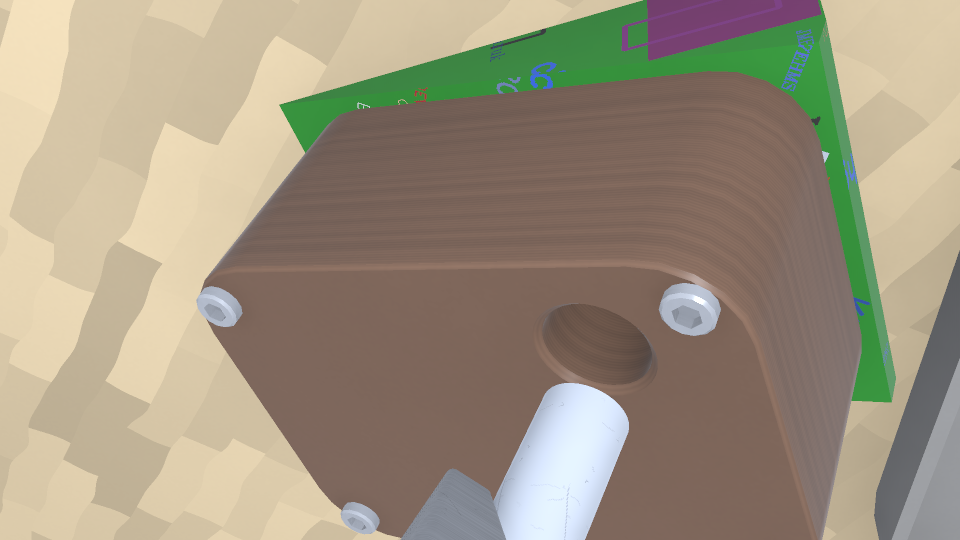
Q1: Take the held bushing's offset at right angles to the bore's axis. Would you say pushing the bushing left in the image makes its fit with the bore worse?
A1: No
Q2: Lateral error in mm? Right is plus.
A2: 1.7 mm
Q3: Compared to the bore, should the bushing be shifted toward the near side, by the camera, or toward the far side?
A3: Toward the near side, 0.7 mm.
